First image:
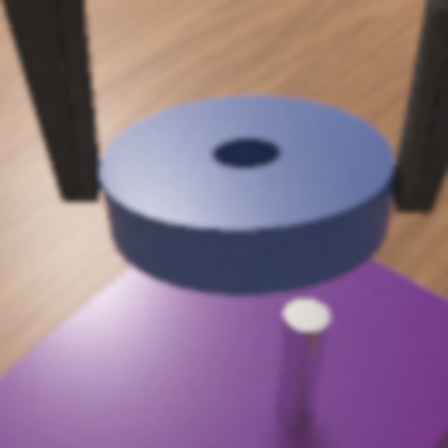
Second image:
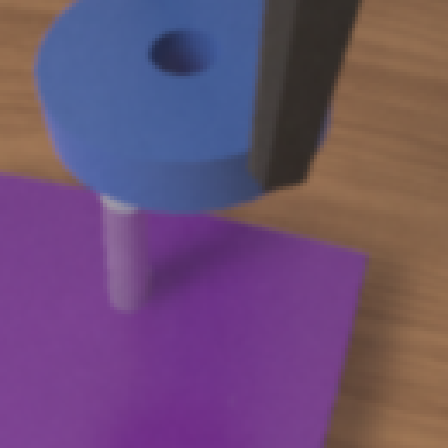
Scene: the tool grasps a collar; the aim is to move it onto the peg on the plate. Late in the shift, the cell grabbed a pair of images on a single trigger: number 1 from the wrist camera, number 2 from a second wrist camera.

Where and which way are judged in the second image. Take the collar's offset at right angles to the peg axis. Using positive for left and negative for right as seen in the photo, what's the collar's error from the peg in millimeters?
-10 mm
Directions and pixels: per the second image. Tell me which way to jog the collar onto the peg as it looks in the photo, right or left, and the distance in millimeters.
Left, 10 millimeters
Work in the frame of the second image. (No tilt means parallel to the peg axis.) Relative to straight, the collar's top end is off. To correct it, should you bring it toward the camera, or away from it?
away
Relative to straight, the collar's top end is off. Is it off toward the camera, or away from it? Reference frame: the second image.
toward
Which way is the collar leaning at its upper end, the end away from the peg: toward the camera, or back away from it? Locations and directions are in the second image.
Toward the camera
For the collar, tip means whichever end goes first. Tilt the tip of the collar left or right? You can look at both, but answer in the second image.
Left
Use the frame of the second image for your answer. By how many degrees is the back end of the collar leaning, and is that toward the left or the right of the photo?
5°, toward the left.
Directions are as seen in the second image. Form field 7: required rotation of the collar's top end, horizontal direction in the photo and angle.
Right, 5°
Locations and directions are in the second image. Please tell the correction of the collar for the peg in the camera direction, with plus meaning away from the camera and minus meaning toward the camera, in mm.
+8 mm
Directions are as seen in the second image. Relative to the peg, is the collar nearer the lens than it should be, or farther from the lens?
Nearer
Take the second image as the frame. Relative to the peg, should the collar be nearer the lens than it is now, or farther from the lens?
Farther
